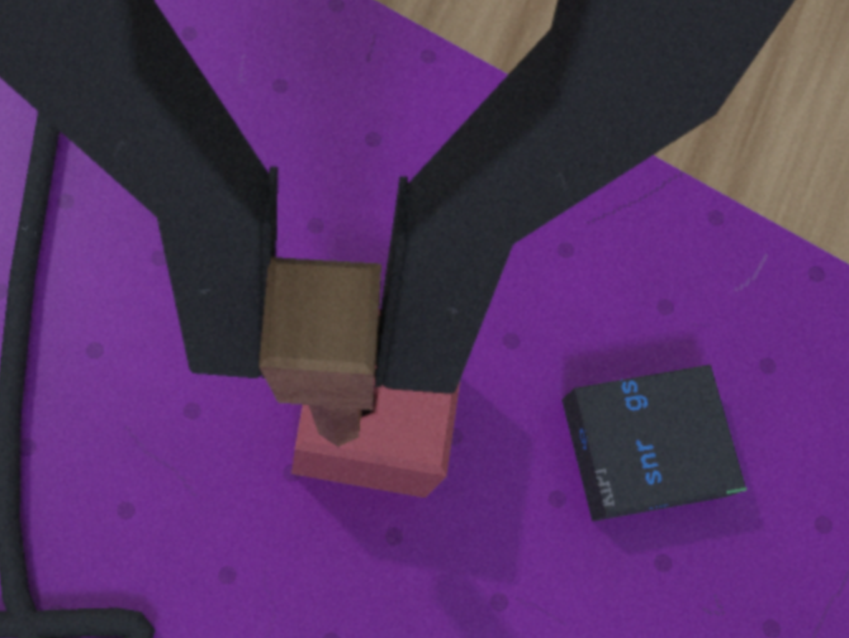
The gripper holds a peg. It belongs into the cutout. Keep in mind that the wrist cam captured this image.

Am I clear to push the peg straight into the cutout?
Not yet. Swing the peg's back end 5° right and 4° up in the image, pivoting on its bottom. Turn it 5° clockwise, as seen from its back end. Shift the peg 4.3 mm right and 8.2 mm up in the image. Then guide it straight in.
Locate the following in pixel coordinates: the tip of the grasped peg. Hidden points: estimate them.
[339, 423]
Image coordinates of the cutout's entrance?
[356, 396]
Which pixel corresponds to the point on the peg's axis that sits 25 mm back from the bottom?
[336, 403]
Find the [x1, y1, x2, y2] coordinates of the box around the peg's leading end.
[318, 401, 360, 446]
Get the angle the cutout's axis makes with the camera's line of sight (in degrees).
14
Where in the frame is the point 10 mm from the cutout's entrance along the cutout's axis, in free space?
[361, 384]
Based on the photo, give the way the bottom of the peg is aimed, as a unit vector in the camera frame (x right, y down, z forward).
[0.07, 0.17, 0.98]
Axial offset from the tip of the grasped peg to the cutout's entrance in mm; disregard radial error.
Can't tell exactly when looking along the axis: roughly 6 to 29 mm. A look from the side would settle it.
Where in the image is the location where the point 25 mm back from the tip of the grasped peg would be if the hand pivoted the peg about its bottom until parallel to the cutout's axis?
[349, 392]
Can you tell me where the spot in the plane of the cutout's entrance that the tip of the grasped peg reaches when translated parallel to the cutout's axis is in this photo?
[335, 436]
